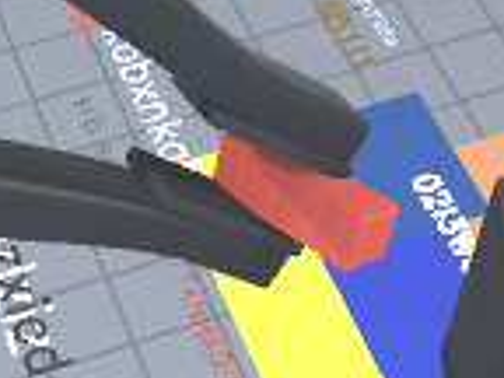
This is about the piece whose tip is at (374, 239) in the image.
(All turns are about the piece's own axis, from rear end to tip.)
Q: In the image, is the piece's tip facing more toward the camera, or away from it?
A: toward

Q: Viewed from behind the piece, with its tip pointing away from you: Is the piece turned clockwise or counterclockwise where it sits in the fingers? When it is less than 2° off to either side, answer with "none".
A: clockwise

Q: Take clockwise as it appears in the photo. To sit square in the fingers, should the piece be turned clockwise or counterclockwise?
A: clockwise
